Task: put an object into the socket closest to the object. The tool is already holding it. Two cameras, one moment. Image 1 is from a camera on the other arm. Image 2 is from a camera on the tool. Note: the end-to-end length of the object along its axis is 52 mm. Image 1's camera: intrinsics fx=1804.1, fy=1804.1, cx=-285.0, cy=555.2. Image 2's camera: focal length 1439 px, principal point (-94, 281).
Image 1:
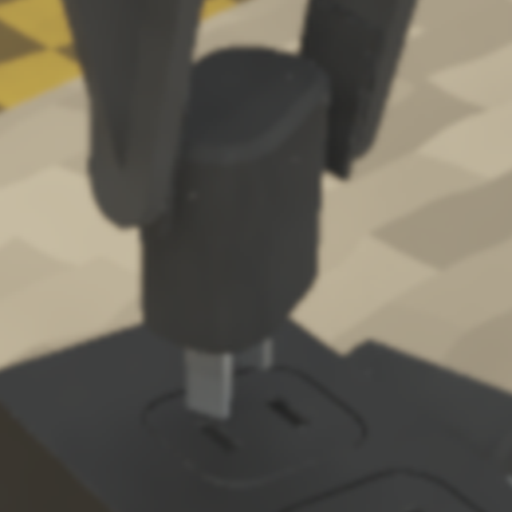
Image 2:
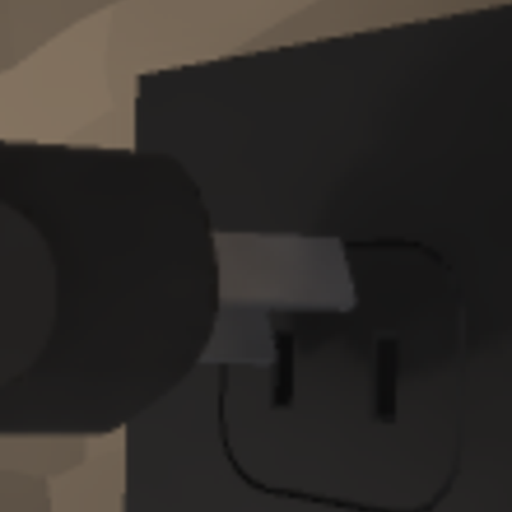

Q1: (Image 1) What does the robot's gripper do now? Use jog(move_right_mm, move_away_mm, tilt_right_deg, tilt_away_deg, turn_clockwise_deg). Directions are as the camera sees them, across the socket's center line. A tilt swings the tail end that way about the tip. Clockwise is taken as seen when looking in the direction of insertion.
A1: jog(4.6, -4.3, 7, 6, 25)
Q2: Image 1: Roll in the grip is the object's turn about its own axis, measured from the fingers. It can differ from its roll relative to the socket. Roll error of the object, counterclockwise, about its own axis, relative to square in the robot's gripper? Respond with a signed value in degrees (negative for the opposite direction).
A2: 25
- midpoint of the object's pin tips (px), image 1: (228, 388)
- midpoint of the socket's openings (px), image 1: (253, 423)
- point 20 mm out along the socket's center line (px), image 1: (274, 312)
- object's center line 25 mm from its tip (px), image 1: (230, 255)
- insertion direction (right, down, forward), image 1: [0.04, 0.75, 0.65]
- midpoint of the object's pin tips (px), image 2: (306, 303)
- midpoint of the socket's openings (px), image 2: (330, 373)
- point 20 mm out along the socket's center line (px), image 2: (157, 373)
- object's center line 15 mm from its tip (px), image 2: (161, 298)
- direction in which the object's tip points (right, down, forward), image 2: [0.94, 0.04, 0.33]
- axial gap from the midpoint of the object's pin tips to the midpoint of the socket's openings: 2.8 mm
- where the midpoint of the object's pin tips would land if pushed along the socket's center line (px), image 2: (329, 304)
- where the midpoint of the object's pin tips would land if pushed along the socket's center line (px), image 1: (225, 402)
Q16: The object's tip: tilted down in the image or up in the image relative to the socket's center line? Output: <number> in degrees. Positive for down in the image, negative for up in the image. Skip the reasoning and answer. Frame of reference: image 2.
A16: 1
